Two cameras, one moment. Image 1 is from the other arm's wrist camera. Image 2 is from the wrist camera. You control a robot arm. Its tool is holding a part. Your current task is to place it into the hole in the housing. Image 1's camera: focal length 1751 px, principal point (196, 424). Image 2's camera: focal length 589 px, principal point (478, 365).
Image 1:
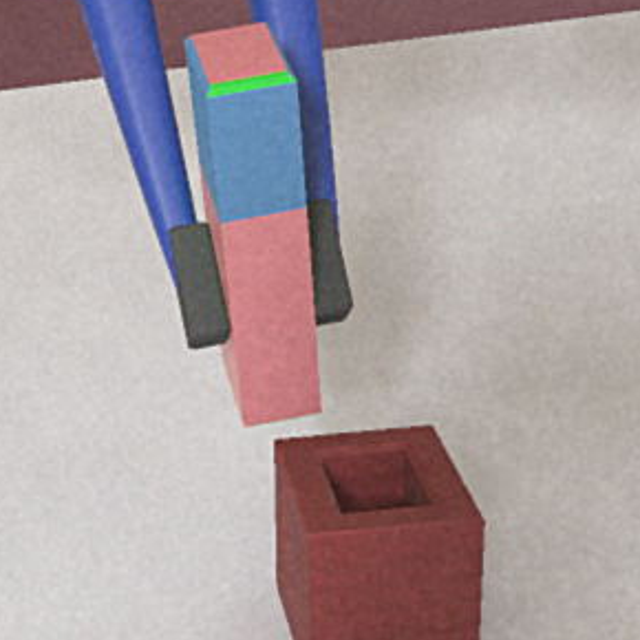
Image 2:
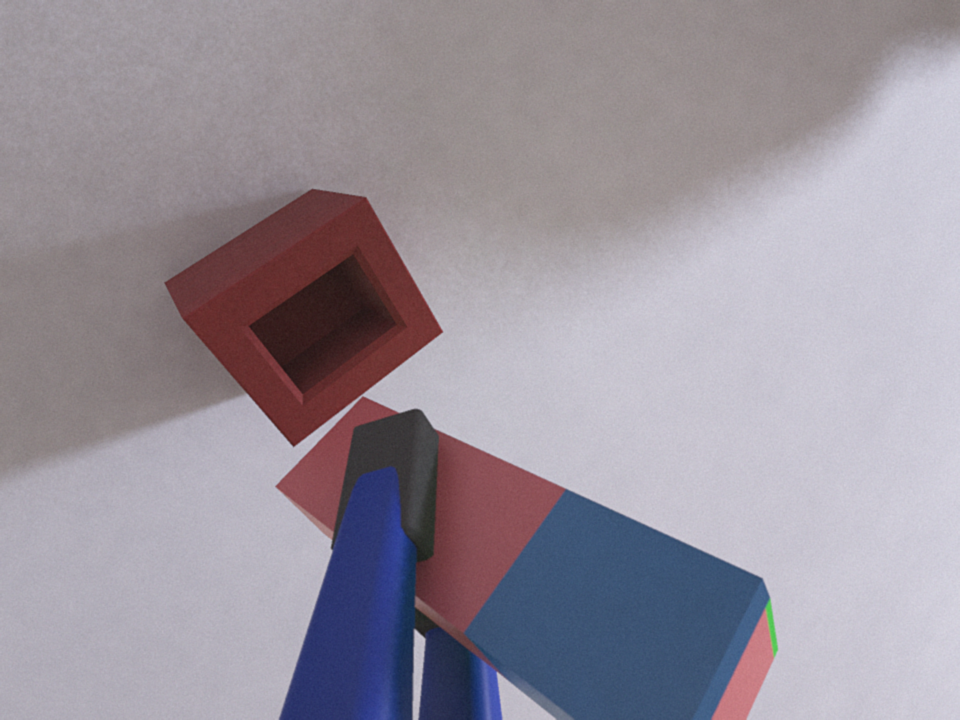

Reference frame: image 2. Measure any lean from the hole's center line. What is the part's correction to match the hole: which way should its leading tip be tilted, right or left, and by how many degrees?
Right, 13 degrees
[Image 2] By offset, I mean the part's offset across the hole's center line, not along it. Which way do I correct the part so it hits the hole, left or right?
right
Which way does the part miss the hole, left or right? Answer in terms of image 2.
left
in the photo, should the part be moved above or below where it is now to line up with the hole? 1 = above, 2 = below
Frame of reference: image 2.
1
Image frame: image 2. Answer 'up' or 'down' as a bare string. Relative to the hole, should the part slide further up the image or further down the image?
up
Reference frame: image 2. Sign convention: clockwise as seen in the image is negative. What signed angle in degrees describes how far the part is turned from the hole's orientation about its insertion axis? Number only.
2
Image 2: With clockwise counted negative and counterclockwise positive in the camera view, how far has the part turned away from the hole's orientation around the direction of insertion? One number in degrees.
+2°
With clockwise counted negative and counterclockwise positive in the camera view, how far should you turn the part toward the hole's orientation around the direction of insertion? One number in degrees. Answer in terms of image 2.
-2°
